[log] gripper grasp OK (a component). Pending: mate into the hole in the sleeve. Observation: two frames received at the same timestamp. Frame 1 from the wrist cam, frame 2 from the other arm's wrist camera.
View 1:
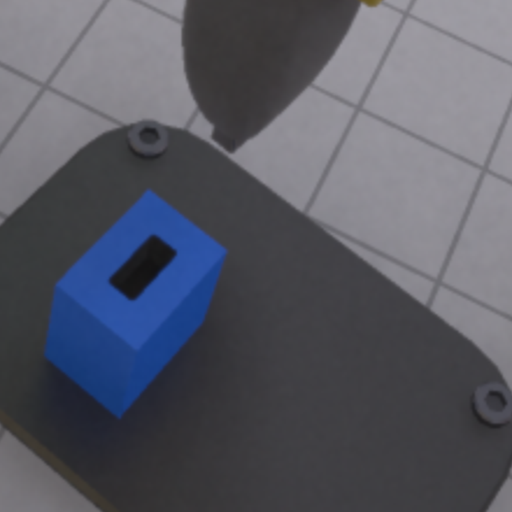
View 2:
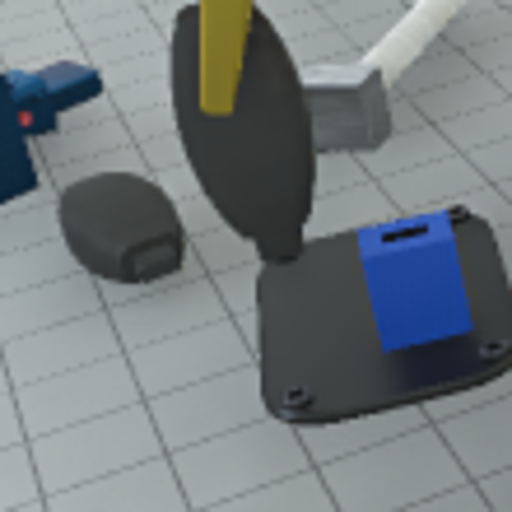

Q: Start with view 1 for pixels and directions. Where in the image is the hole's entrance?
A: (143, 267)

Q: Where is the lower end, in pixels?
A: (240, 128)

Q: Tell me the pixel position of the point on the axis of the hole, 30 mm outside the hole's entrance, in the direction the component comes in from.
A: (184, 102)

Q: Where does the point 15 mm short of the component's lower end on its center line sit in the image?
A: (264, 42)

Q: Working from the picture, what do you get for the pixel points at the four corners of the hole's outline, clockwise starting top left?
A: (153, 232), (179, 252), (132, 303), (106, 281)

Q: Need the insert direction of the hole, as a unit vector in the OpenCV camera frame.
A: [-0.21, 0.64, 0.74]

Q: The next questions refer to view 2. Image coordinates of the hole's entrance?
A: (404, 233)

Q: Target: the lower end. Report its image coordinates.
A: (283, 254)

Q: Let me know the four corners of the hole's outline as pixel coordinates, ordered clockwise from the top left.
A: (380, 234), (426, 223), (429, 233), (382, 243)

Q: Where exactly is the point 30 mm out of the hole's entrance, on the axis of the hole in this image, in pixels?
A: (365, 57)

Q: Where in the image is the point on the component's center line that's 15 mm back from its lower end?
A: (258, 168)

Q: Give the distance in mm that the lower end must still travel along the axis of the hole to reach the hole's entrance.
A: 2.2 mm

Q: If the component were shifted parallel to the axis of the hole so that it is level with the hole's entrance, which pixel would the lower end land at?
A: (286, 266)

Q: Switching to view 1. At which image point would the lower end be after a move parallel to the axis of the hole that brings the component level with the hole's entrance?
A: (237, 139)

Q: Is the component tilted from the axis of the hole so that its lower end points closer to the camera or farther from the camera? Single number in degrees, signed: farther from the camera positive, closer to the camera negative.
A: -2

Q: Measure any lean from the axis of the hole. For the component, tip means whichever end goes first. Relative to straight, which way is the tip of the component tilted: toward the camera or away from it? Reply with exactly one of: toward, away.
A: toward

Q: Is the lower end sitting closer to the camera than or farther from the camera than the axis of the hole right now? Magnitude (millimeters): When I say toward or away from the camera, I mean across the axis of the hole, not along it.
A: 17.5 mm farther

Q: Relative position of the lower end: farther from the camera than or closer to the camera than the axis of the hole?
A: Farther

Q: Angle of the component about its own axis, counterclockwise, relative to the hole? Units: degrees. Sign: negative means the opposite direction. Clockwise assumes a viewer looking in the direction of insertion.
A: -3

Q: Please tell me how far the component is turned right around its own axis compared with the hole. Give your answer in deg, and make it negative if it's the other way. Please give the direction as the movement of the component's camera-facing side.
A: -3

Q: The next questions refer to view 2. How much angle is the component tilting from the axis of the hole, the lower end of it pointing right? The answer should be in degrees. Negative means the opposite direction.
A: 2

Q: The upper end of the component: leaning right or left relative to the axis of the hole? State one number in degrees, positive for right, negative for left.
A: -2

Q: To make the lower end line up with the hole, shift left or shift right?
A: Right

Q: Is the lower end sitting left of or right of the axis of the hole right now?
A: Left
